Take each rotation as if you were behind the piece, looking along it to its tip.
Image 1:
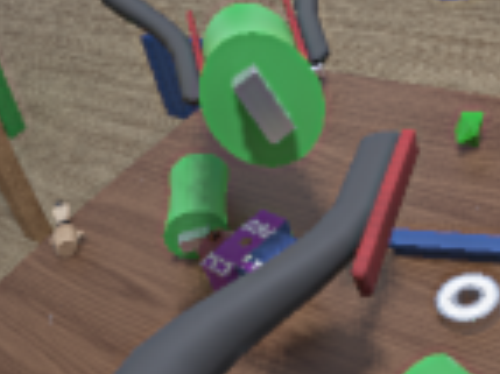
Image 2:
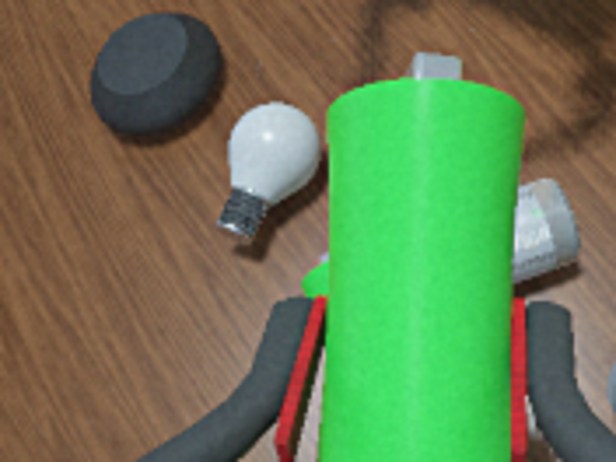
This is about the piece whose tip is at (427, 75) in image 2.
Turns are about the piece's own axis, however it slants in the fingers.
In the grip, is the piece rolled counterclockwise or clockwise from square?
clockwise

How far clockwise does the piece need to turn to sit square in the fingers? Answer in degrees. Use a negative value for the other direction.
-17
